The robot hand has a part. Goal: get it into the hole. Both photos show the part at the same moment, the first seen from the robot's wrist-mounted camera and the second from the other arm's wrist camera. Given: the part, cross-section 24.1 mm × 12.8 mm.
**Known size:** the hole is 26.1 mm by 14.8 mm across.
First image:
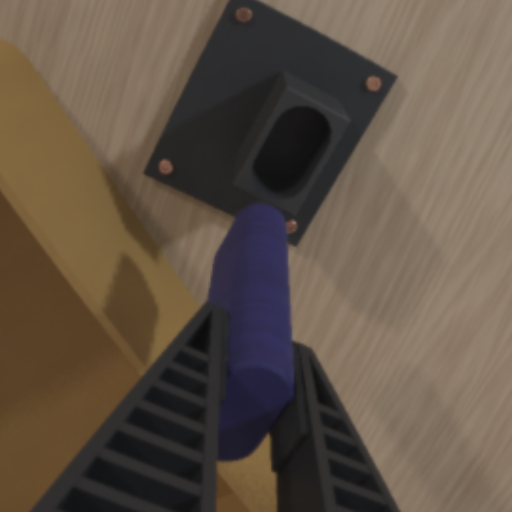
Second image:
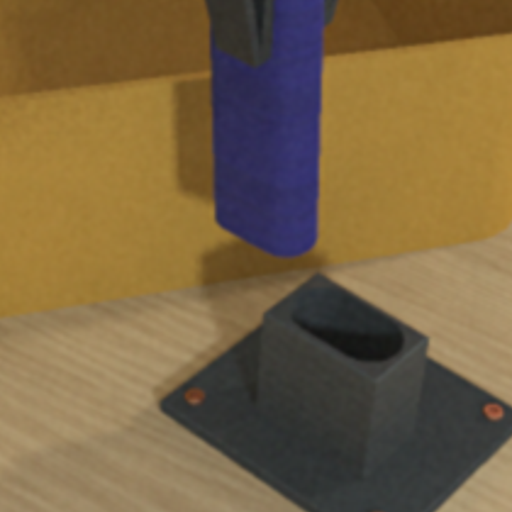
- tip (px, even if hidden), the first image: [249, 244]
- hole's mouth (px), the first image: [291, 153]
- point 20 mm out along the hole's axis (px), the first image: [295, 176]
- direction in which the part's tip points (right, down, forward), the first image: [0.03, -0.56, 0.83]
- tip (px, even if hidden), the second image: [265, 230]
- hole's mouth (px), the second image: [346, 323]
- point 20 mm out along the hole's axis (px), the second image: [355, 249]
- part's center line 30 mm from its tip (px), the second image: [265, 107]
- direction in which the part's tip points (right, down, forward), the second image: [0.01, 0.79, 0.61]
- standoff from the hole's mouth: 11.9 mm
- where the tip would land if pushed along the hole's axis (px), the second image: [262, 273]
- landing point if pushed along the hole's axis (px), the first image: [249, 226]
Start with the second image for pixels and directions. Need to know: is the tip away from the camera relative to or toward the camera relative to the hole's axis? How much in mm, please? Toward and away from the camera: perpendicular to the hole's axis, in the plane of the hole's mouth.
away, 13.2 mm
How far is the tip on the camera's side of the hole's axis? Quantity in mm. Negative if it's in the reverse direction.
-13.2
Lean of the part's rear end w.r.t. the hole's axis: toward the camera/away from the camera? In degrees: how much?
away, 1.5°
